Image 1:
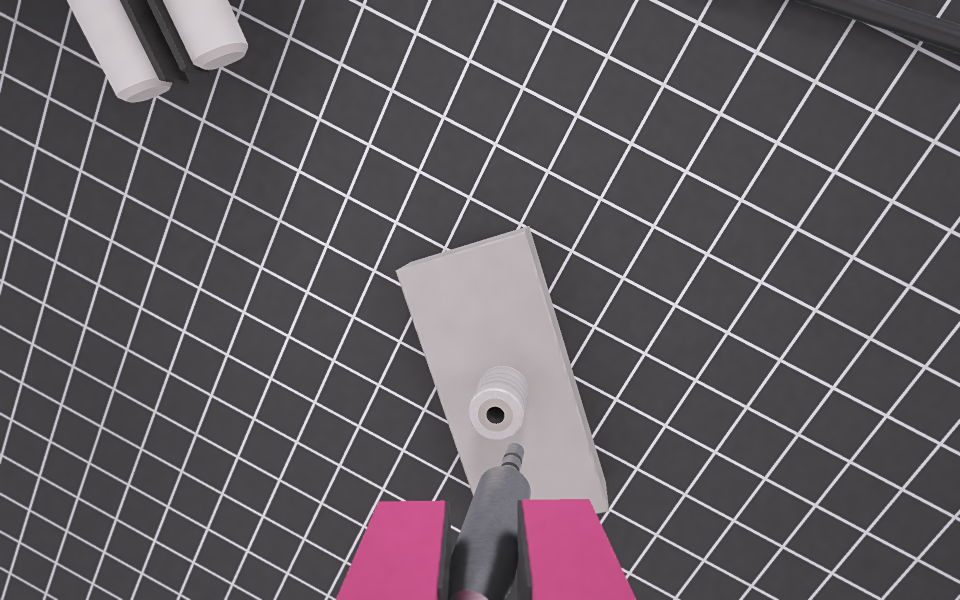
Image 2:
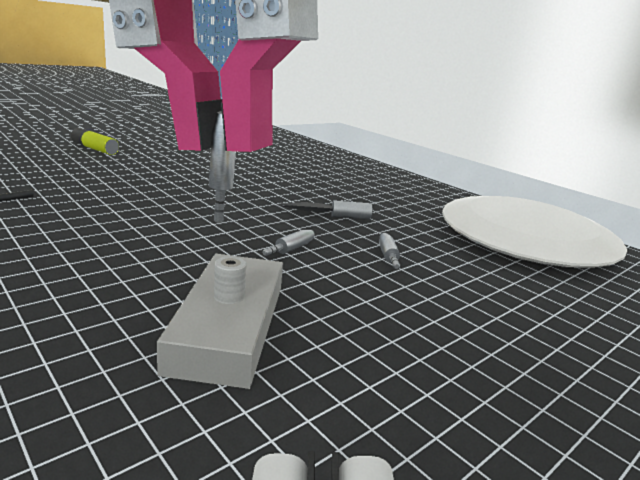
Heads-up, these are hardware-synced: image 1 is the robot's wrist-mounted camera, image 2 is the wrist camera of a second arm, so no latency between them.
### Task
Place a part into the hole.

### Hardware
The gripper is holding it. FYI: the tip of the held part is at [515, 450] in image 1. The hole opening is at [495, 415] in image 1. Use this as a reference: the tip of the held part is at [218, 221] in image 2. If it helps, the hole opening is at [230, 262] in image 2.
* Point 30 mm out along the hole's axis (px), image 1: [472, 490]
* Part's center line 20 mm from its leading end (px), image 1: [498, 511]
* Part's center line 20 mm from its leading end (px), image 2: [221, 170]
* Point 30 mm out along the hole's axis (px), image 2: [233, 188]
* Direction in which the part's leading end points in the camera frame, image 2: [-0.14, 0.91, 0.39]
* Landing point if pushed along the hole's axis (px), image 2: [217, 259]
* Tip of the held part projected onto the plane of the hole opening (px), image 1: [522, 415]
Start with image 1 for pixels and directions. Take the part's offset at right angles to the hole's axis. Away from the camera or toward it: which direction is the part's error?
Toward the camera.
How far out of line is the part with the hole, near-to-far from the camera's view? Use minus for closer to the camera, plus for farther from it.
-1.7 mm
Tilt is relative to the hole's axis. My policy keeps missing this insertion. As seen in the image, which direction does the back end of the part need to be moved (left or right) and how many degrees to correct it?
Right, 2.2 degrees
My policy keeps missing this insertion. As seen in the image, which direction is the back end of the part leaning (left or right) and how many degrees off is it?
Left, 2.2 degrees
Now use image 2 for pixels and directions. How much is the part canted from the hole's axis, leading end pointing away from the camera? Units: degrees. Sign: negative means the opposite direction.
1.2
